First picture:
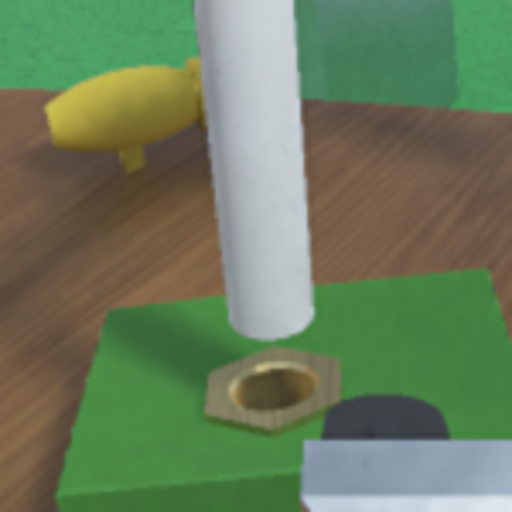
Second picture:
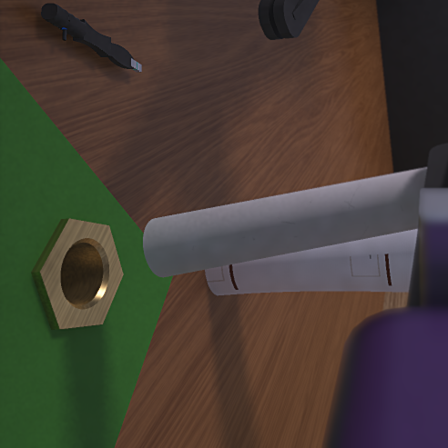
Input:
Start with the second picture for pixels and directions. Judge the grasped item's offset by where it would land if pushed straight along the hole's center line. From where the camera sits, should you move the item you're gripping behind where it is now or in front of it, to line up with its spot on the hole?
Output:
In front
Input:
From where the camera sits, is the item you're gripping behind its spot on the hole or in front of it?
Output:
Behind
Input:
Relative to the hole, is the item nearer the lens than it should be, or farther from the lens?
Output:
Farther
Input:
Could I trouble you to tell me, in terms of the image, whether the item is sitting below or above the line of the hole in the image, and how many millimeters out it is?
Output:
Above, 6 mm
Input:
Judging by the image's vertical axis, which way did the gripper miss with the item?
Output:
Up
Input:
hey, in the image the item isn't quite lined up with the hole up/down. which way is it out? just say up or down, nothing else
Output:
up
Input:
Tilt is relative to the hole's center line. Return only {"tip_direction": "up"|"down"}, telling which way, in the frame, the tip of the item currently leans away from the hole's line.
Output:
{"tip_direction": "down"}
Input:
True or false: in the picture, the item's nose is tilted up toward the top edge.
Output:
False
